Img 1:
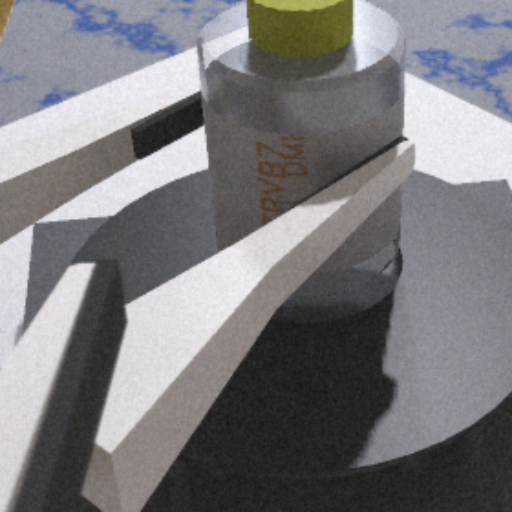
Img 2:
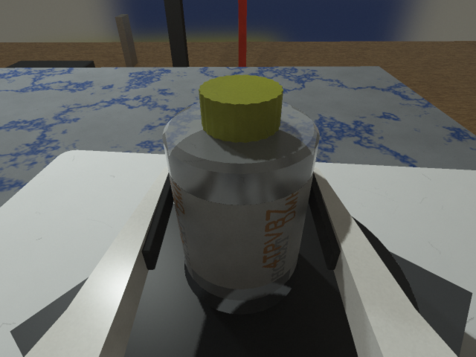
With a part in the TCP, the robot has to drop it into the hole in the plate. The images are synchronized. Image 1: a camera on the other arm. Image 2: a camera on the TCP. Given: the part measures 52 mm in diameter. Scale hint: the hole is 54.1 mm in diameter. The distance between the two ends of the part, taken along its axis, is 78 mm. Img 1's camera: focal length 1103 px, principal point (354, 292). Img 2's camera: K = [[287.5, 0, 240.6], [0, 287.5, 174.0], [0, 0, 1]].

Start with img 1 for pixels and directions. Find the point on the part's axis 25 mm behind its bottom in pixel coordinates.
(306, 169)
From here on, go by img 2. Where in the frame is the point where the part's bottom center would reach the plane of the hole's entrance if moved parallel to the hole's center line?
(241, 259)
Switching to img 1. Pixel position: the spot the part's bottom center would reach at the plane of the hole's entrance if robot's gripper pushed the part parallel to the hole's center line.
(309, 260)
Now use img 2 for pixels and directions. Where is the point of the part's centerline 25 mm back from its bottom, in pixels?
(241, 211)
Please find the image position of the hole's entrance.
(241, 259)
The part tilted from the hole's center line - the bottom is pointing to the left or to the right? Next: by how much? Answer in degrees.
0°
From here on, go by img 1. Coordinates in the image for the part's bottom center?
(309, 243)
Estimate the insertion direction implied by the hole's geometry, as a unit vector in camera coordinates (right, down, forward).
[0.00, 0.77, 0.64]
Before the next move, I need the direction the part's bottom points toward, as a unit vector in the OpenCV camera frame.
[0.00, 0.77, 0.64]
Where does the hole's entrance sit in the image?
(309, 260)
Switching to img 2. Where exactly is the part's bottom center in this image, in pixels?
(241, 250)
